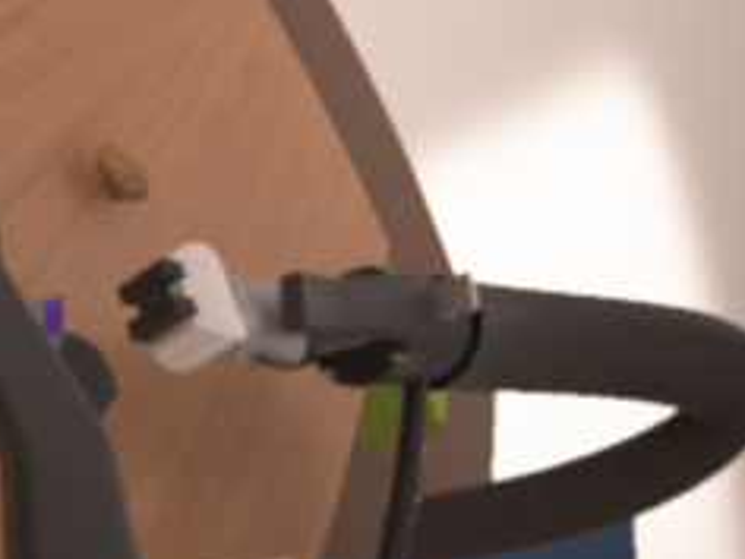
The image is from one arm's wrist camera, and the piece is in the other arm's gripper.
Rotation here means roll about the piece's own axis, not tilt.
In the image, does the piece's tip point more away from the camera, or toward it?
Toward

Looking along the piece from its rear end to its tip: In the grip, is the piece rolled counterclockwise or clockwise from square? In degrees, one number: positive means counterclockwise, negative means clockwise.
-18.2
